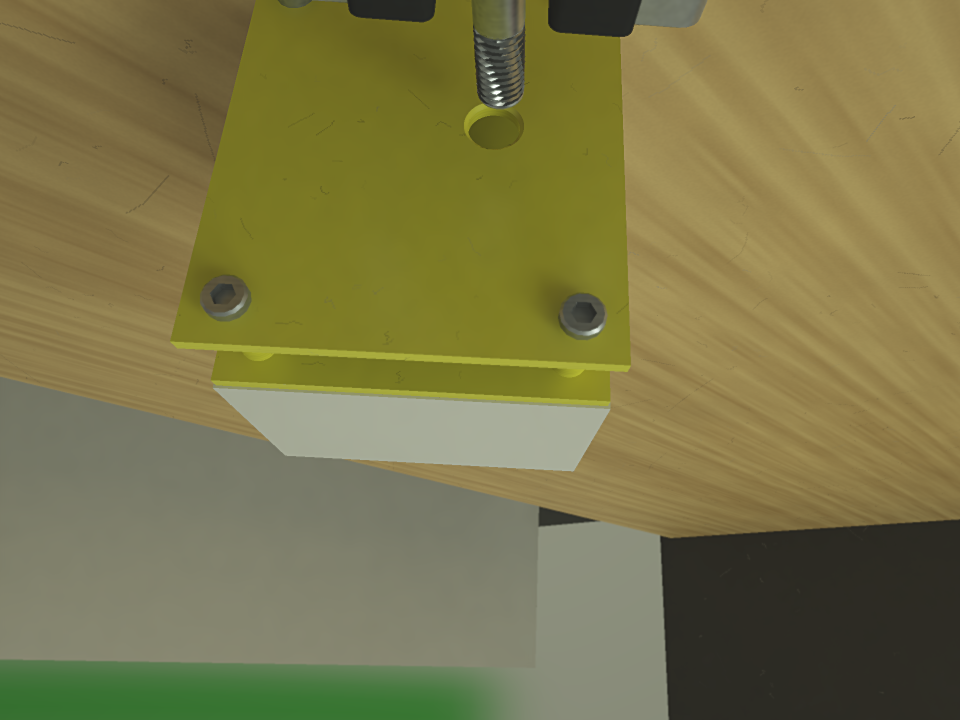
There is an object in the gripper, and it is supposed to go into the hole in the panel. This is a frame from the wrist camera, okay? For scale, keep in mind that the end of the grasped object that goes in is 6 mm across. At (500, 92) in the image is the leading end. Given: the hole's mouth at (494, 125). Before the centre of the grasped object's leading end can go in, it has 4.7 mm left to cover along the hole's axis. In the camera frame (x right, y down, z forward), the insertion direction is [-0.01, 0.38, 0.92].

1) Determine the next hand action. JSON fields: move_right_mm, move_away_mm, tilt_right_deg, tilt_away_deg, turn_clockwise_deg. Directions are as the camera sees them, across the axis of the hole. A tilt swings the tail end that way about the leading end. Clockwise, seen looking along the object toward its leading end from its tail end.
{"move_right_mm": -0.7, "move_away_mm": -1.1, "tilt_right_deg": 3, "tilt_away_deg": -2, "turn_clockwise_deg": 0}
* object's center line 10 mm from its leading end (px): (499, 24)
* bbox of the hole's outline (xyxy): [467, 105, 520, 146]
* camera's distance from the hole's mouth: 9.3 cm
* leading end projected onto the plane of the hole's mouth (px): (499, 119)
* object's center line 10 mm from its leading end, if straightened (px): (503, 26)
